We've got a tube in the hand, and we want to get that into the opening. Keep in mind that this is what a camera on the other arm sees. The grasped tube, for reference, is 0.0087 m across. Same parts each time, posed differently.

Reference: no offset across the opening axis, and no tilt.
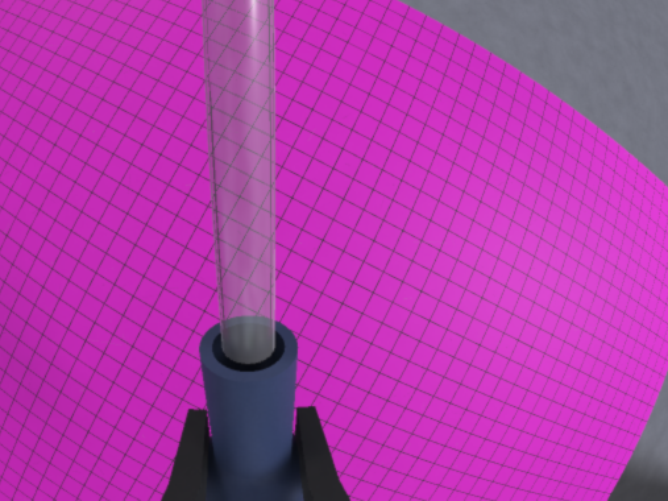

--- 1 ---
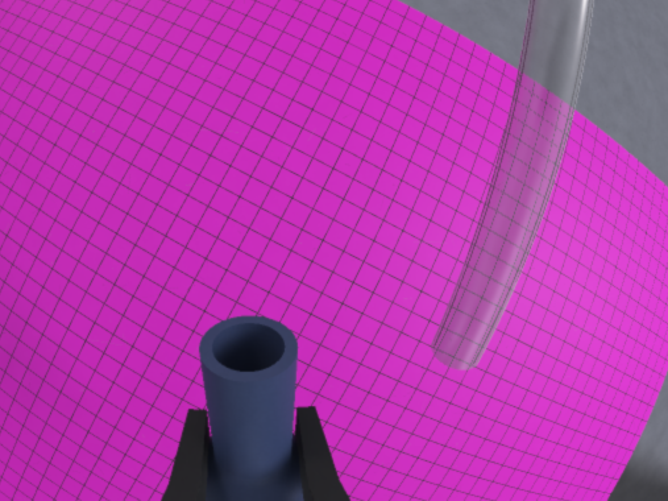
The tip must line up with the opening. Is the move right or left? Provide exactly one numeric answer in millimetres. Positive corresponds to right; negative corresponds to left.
-34.2

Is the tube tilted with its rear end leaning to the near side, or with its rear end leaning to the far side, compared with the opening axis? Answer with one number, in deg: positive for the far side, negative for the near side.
2

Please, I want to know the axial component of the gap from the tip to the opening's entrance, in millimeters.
1.8 mm

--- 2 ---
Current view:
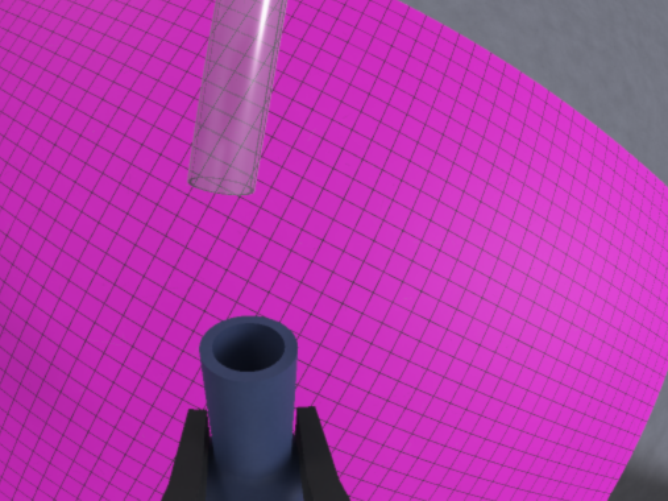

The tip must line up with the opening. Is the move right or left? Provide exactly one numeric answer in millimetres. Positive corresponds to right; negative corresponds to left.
2.9

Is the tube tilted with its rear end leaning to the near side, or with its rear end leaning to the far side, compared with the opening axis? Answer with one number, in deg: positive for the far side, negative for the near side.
8

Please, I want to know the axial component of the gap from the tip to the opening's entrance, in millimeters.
29.7 mm

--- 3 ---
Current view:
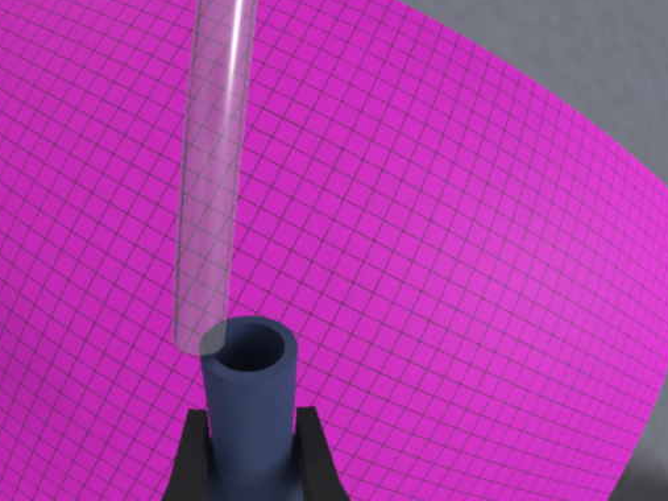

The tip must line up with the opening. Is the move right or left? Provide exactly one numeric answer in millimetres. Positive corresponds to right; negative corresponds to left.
8.3

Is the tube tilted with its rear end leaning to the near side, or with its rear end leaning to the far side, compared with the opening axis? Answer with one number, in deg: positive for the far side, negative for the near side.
10

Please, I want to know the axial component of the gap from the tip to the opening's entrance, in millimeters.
1.1 mm

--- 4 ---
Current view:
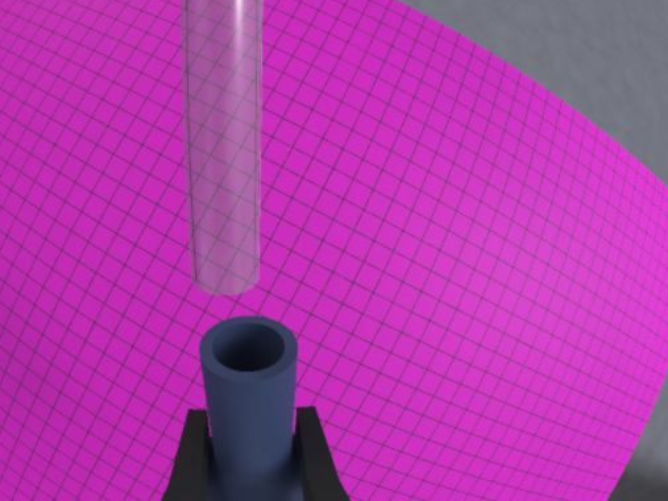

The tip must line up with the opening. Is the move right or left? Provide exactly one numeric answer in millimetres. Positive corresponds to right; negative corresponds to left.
2.9

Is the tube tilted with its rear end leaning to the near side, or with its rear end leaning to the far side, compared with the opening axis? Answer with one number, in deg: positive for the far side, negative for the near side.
1

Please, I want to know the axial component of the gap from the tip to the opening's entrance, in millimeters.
18.9 mm
